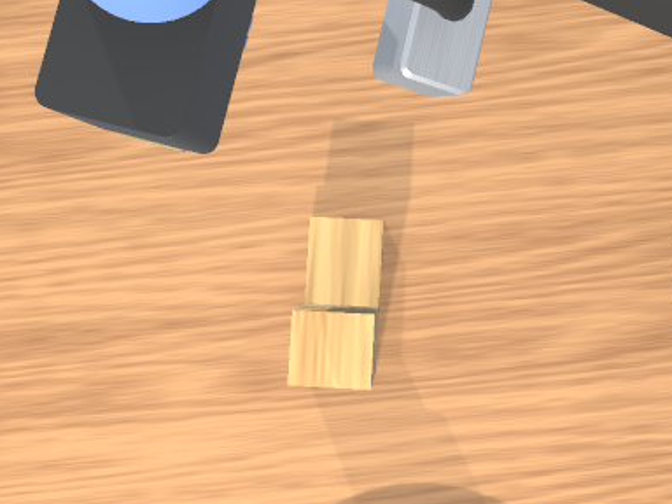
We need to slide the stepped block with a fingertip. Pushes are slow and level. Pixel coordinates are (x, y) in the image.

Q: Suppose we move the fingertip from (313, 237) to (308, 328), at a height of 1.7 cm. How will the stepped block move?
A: It slides, and turns counterclockwise by about 55° (seen from above).
